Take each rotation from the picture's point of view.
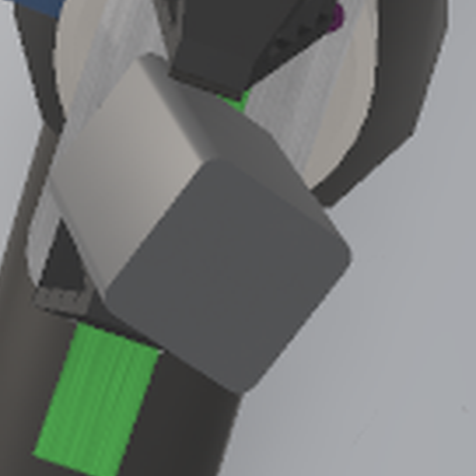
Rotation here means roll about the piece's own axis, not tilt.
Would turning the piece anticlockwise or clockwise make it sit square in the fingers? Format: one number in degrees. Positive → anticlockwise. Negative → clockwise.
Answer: 18
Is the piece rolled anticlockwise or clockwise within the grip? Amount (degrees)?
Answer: clockwise, 18 degrees
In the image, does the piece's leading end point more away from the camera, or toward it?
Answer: toward
